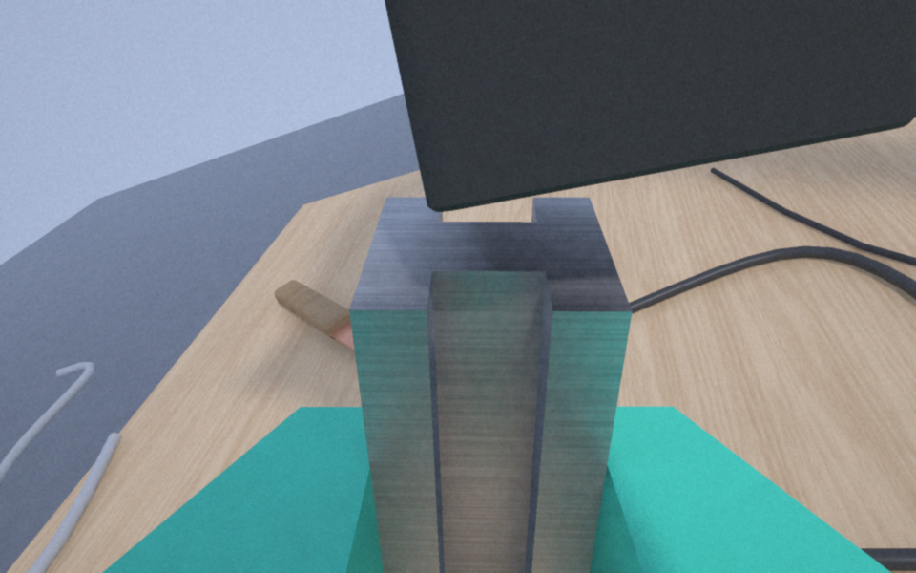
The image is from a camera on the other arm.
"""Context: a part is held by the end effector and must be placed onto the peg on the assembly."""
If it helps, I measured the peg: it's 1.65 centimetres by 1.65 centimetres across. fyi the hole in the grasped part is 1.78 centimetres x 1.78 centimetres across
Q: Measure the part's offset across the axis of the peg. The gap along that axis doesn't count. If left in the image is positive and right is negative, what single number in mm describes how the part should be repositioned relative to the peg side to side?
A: +8.3 mm
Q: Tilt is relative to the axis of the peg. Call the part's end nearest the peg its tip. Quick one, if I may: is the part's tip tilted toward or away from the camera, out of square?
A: Toward
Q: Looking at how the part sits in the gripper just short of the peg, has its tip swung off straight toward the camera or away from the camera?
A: Its tip has swung 14° toward the camera.
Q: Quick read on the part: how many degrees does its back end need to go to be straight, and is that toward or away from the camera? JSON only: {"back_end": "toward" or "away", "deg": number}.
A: {"back_end": "toward", "deg": 14}
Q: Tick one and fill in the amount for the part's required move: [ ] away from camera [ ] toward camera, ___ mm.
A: Toward camera, 1.5 mm
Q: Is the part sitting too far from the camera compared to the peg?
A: Yes
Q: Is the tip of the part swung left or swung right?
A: It's swung right.
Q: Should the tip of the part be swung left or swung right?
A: It should be swung left.
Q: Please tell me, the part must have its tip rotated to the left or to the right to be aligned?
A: To the left.
